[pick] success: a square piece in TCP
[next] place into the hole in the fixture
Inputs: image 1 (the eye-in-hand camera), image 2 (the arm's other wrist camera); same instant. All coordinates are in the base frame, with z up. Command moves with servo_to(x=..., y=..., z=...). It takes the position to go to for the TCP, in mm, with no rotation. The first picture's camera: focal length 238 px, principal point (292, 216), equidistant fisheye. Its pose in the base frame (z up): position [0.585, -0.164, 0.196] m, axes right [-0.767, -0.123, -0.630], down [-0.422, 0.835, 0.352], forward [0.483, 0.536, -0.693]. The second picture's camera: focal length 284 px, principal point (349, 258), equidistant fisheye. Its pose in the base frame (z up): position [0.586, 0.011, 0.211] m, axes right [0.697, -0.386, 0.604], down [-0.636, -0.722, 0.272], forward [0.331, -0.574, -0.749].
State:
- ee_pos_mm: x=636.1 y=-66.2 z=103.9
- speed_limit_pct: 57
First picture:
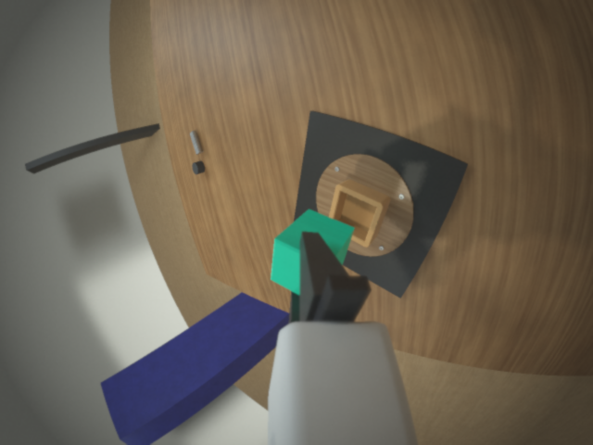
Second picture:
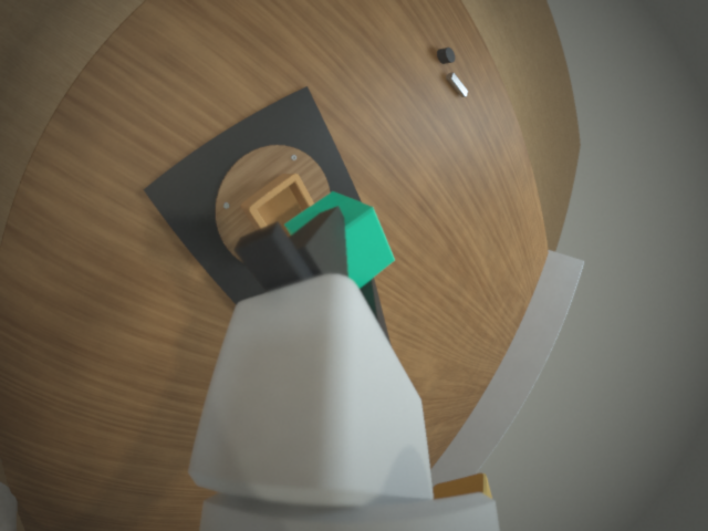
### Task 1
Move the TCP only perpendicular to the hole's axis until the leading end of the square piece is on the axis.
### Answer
servo_to(x=637.3, y=-63.9, z=103.9)

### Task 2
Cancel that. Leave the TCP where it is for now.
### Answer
servo_to(x=636.1, y=-66.2, z=103.9)
